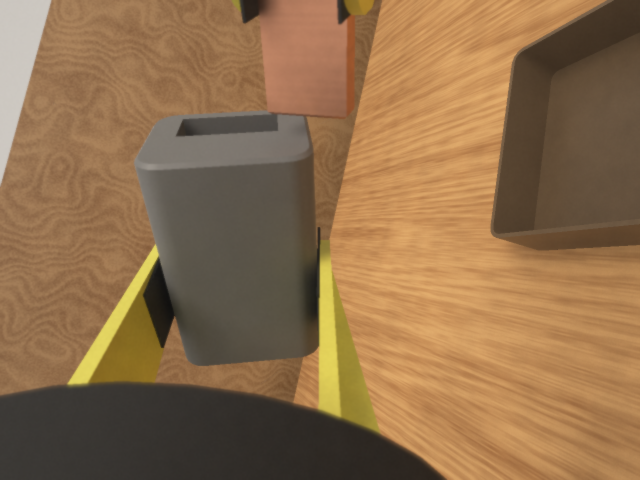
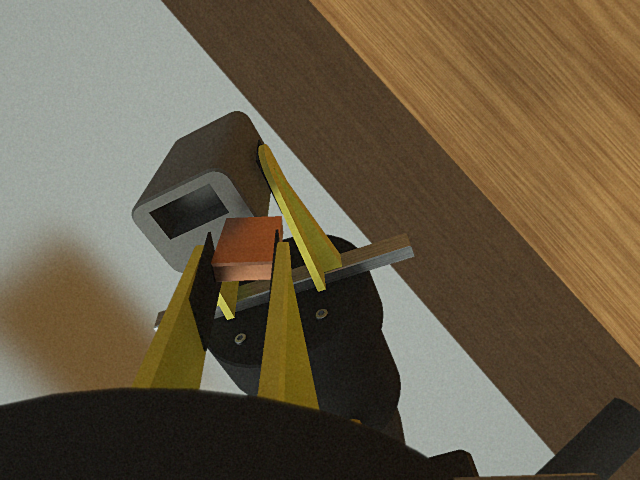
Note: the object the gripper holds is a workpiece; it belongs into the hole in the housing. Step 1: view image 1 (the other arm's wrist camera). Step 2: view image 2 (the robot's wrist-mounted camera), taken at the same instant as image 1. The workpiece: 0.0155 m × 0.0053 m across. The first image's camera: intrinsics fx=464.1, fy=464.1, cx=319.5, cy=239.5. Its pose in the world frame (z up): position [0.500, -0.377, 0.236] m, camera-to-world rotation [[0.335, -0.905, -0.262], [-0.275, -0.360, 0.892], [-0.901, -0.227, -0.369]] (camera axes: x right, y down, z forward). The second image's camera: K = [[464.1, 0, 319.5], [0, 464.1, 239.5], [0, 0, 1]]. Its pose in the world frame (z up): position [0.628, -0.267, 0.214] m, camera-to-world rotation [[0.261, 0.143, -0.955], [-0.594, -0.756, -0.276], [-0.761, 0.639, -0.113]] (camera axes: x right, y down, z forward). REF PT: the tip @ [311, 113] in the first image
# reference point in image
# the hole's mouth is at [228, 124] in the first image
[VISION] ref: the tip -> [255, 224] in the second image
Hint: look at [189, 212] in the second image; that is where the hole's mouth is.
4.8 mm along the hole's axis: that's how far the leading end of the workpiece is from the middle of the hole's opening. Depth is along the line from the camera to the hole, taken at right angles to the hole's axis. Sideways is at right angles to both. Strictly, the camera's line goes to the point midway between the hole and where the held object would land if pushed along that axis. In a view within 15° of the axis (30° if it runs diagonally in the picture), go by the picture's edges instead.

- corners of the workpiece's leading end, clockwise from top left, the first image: [271, 114], [280, 107], [350, 112], [344, 119]
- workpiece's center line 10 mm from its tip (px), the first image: [308, 57]
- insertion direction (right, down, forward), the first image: [0.02, 0.83, 0.56]
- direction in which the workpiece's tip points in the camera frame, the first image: [0.03, 0.85, 0.52]
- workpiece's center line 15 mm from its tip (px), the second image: [249, 252]
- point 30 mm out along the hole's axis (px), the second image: [162, 275]
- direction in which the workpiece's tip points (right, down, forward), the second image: [-0.01, -0.51, 0.86]
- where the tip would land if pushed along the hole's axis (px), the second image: [256, 216]
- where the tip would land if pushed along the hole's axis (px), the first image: [311, 137]
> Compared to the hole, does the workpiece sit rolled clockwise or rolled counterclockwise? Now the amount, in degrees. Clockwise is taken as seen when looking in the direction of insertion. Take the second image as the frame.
24° clockwise
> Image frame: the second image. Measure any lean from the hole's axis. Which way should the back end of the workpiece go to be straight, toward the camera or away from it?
Away from the camera, by 2°.
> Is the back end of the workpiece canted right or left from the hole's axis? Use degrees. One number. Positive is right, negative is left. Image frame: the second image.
-2
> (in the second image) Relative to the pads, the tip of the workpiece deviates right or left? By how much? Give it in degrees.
0°
